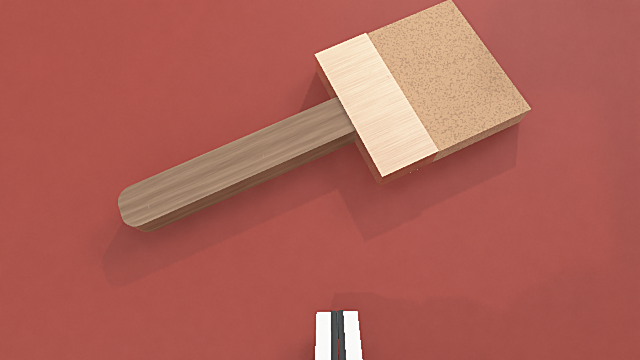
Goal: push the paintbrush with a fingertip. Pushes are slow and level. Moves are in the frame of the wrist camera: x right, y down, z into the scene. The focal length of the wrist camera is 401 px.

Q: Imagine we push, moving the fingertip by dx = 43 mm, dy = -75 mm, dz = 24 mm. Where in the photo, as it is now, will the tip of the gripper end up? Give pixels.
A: (434, 128)

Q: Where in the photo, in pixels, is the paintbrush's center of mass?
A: (360, 113)

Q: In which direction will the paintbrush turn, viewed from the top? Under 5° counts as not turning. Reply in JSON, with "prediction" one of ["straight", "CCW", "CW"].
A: {"prediction": "CCW"}
